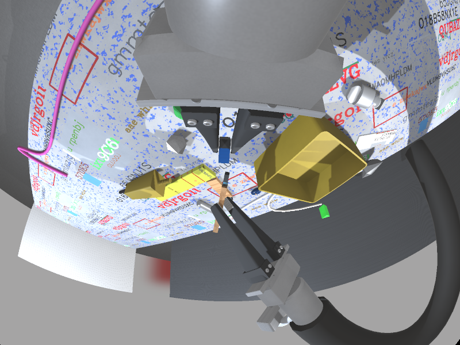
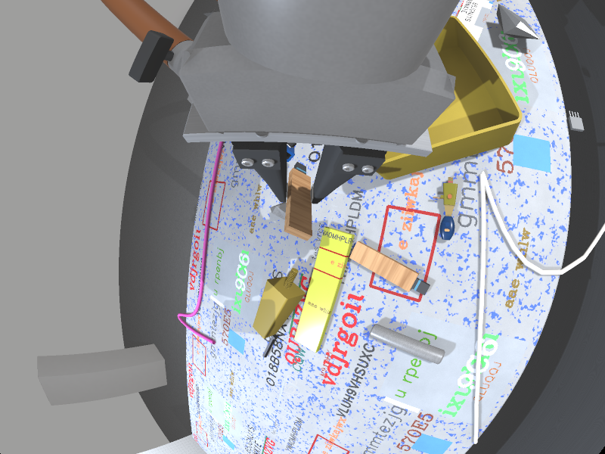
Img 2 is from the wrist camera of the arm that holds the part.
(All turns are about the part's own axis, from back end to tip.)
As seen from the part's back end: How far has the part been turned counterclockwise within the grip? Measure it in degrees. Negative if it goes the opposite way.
-29
